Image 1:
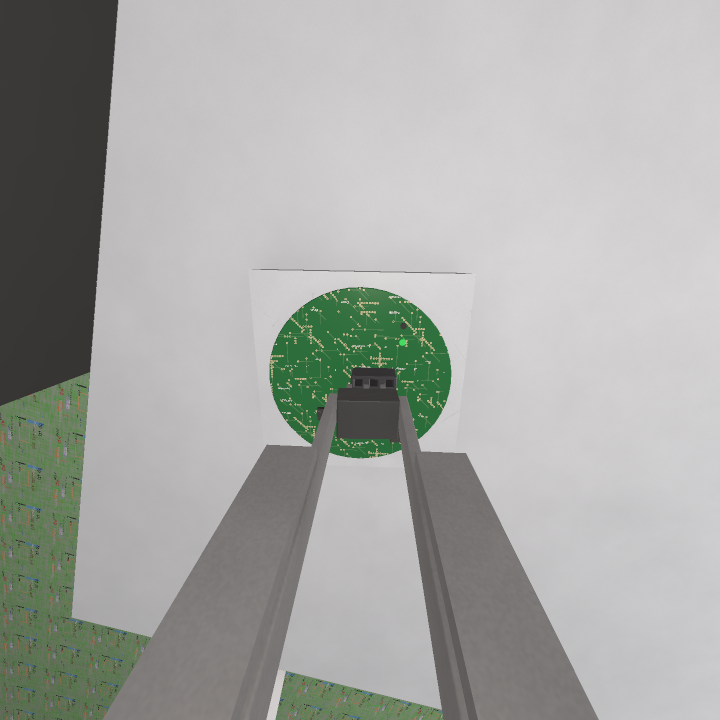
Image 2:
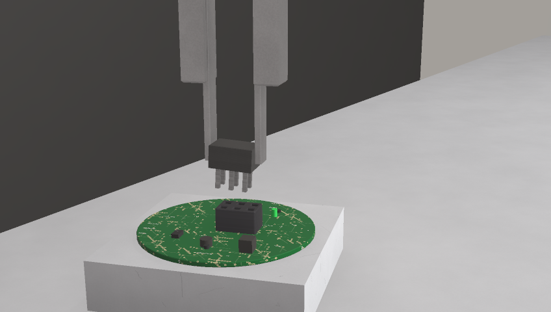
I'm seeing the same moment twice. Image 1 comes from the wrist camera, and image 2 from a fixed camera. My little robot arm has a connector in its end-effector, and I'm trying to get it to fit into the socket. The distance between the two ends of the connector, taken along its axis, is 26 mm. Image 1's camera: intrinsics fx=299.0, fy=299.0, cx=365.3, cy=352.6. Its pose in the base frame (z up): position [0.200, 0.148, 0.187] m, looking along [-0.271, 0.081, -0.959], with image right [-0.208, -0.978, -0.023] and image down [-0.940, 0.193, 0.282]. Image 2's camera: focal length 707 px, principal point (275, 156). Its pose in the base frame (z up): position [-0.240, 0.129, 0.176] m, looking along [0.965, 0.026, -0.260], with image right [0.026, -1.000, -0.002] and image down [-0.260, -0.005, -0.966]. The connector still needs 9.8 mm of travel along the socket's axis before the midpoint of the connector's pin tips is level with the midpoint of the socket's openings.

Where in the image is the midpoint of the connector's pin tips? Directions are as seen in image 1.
(365, 394)

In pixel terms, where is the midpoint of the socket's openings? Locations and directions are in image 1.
(373, 390)

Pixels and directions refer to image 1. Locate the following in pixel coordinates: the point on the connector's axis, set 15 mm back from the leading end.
(366, 408)

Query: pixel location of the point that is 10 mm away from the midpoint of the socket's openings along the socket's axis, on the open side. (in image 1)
(373, 399)

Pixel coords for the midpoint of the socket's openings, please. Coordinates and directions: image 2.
(238, 205)

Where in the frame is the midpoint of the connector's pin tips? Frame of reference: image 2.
(233, 187)

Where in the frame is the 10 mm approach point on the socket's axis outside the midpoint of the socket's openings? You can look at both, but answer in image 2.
(238, 189)

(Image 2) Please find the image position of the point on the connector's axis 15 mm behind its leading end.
(234, 162)

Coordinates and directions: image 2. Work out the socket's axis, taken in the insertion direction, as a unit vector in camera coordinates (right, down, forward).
[0.00, 0.97, 0.26]

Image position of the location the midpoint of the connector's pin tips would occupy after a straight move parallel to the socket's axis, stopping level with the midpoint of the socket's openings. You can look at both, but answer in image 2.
(233, 204)

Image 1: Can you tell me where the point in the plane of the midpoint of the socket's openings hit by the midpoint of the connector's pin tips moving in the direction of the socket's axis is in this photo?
(366, 386)

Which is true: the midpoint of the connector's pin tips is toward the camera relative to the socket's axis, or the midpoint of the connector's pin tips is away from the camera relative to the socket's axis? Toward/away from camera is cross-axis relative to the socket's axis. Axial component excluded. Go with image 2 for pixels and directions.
Away

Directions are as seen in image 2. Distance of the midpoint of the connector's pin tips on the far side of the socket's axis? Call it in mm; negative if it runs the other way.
3.4

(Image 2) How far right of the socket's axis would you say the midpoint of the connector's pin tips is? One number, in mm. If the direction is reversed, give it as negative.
-2.9

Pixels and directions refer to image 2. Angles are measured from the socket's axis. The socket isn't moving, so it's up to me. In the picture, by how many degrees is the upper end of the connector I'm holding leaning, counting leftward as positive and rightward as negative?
-3°

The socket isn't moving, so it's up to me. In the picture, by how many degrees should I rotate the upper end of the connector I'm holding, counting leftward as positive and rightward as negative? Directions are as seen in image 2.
3°

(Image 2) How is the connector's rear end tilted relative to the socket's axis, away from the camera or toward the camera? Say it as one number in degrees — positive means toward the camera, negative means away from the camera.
1
